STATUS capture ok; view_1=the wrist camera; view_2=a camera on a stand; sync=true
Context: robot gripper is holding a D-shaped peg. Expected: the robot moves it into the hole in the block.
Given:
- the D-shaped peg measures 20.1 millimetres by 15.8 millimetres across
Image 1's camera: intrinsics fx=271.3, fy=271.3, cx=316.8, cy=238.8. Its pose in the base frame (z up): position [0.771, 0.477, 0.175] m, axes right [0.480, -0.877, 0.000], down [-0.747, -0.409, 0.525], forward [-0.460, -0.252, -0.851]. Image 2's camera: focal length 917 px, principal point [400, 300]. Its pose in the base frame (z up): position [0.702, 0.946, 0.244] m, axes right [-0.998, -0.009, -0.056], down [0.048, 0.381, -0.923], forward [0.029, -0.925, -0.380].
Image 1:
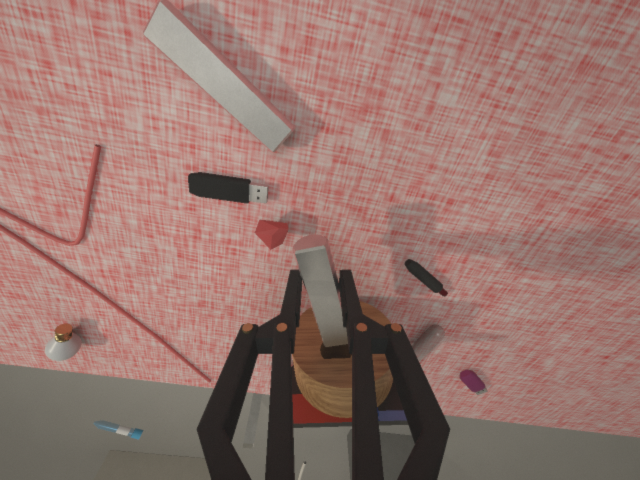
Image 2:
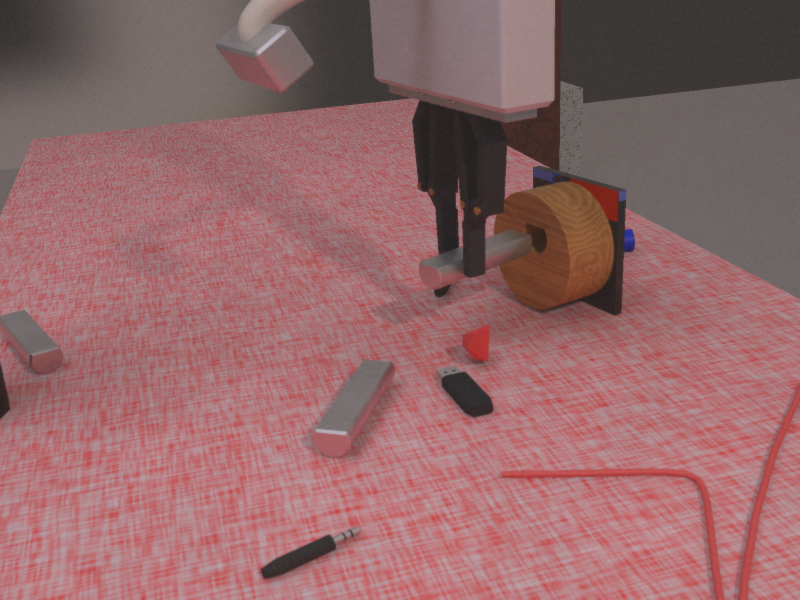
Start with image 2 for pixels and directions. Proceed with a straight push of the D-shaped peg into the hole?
Not yet. Tilt the D-shaped peg's back end 3.6° toward the top of the picture and 8.9° away from the viewer, pivoting on its tip. Shift the D-shaped peg 1.2 mm toward the viewer. Then push it straight in.
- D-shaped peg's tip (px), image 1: [337, 339]
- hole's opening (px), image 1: [336, 349]
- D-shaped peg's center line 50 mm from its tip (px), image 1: [322, 285]
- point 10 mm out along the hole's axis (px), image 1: [336, 340]
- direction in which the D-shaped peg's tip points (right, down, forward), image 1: [0.22, 0.83, 0.52]
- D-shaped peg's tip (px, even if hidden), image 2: [521, 240]
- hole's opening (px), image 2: [535, 236]
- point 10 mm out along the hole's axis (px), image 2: [523, 239]
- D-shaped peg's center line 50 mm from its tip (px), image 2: [465, 260]
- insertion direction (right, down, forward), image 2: [0.85, -0.24, 0.47]
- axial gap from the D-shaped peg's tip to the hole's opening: 10.3 mm
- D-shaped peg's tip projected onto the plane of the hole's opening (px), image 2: [534, 236]
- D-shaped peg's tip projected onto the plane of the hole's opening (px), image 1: [337, 348]
